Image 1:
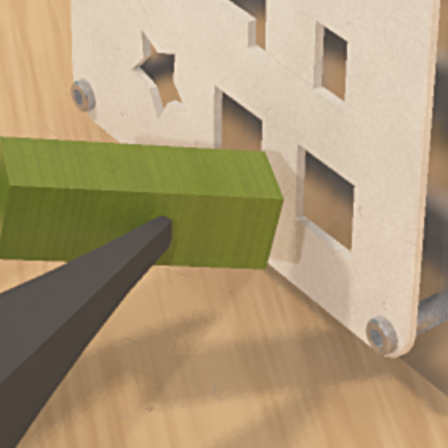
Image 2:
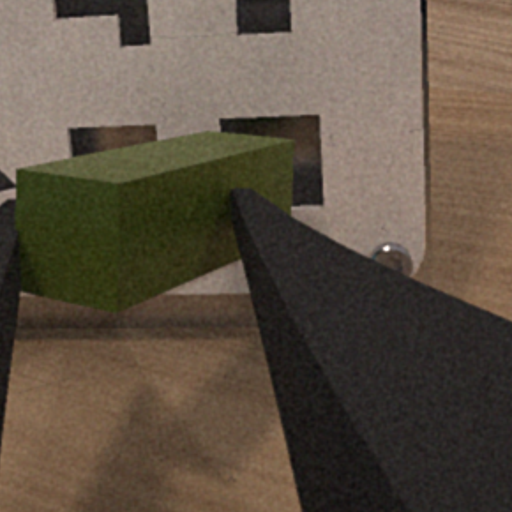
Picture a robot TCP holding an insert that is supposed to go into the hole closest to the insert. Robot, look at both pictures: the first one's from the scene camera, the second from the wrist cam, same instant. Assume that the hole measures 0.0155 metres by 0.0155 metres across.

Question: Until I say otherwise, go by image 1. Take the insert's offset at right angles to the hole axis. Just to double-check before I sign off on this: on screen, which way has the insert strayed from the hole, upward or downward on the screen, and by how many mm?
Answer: Upward, 3 mm
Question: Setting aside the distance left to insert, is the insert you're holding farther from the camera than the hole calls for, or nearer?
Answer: Farther
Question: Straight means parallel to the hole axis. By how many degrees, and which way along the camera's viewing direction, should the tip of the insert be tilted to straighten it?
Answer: 11° away from the camera
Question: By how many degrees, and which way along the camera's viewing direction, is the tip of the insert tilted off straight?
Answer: 11° toward the camera
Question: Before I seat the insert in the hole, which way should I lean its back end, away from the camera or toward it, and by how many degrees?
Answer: Toward the camera, by 11 degrees.
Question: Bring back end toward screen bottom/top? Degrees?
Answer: Toward screen bottom, 24°
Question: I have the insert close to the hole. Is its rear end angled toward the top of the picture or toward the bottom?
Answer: Top
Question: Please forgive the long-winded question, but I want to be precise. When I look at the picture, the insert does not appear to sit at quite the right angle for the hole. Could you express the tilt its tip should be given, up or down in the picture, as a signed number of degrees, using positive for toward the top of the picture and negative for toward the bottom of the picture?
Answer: +24°
